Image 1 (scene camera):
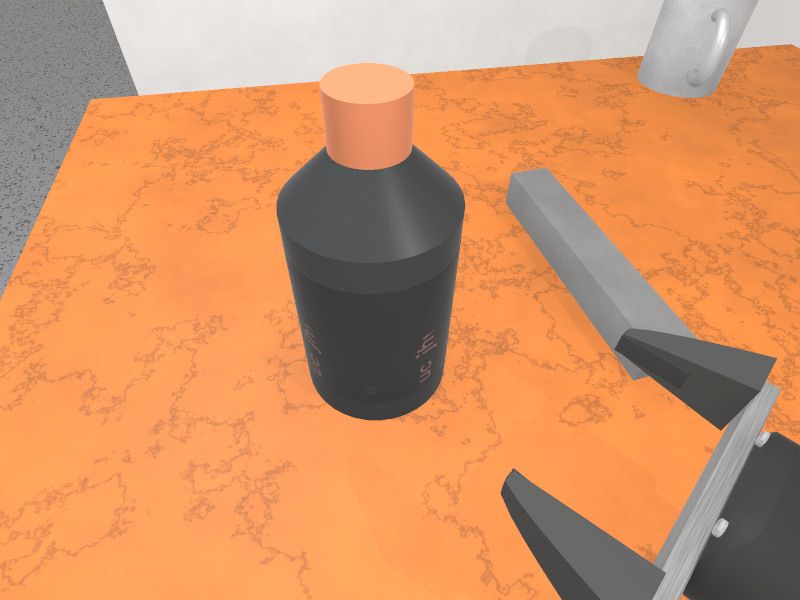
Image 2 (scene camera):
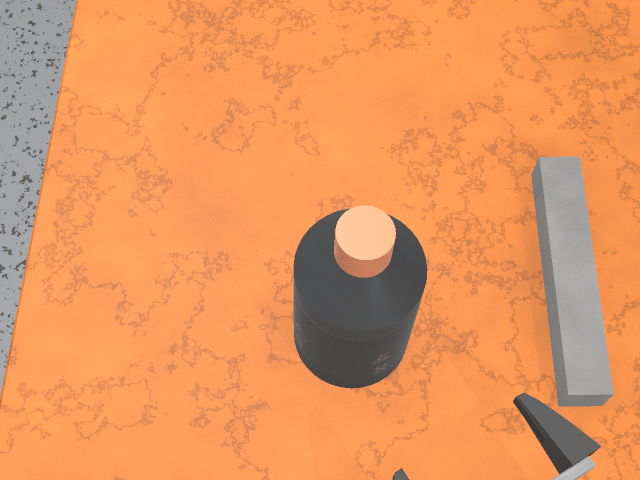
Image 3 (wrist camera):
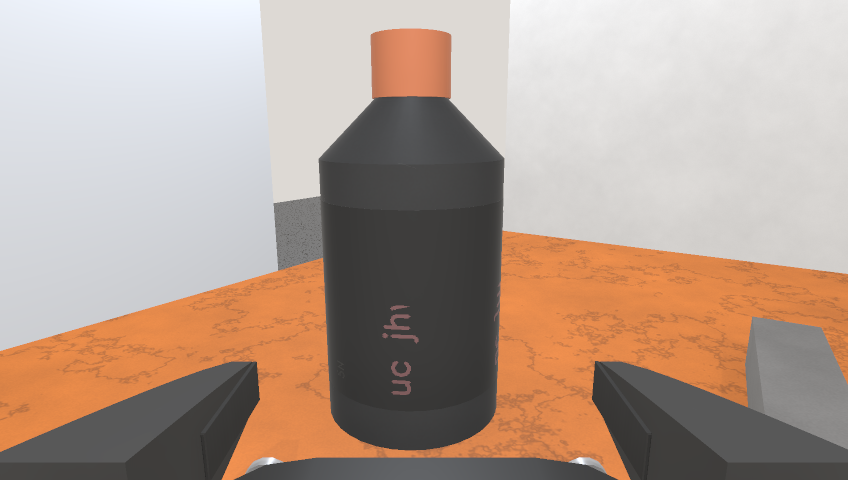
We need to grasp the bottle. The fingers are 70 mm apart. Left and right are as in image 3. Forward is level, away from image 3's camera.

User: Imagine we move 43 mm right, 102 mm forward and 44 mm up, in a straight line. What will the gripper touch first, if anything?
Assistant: The bottle

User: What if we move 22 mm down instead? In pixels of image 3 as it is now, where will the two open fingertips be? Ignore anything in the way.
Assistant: (266, 473) and (585, 473)
